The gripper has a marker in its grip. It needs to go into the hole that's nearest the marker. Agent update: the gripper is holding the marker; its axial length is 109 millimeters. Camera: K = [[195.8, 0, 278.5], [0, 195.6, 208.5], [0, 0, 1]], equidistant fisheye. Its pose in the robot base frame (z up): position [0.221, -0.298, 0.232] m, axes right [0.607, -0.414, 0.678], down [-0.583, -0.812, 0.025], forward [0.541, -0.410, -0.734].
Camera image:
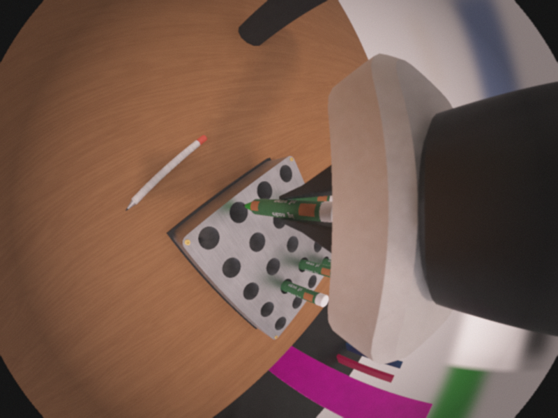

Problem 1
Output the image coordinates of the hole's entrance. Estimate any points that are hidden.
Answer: (239,212)

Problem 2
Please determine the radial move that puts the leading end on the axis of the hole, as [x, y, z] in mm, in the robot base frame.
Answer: [-6.6, -4.3, 0.0]

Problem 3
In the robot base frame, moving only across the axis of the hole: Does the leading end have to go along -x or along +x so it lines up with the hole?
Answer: -x

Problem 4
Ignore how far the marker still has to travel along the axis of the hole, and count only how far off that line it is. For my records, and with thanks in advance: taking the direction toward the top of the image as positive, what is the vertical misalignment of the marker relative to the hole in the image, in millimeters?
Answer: +7.4 mm

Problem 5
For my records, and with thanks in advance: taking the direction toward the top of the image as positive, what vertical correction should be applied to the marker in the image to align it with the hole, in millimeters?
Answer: -7.4 mm

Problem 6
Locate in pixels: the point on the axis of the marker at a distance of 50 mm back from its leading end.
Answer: (276,208)

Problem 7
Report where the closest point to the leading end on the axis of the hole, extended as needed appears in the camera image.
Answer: (241,212)

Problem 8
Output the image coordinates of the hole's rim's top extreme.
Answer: (239,201)

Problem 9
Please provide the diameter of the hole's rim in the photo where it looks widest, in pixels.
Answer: 22 px

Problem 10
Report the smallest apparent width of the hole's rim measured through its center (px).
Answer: 18 px

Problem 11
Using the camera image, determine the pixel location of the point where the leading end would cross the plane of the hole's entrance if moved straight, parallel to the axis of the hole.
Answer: (241,205)

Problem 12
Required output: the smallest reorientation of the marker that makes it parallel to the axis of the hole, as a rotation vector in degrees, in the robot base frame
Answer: [-3, 0, 0]

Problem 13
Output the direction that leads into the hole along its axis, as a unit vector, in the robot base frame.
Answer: [0.00, 0.00, -1.00]

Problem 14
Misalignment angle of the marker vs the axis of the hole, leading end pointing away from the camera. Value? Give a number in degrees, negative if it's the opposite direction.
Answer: -2

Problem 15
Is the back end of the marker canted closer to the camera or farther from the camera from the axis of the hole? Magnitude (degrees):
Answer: Farther, 2°

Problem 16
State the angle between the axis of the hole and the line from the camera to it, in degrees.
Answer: 31°

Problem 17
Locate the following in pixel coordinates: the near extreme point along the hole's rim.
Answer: (229,212)

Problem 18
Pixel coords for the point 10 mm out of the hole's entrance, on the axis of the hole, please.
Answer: (244,212)

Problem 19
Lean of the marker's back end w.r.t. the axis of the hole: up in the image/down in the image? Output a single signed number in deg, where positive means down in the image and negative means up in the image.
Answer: +2

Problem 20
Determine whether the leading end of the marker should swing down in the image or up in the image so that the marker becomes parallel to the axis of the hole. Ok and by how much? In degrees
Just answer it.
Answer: Down, 2°

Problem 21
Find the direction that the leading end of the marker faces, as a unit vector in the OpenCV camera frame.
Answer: [-0.70, -0.06, 0.71]

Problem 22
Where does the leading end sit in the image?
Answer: (243,205)
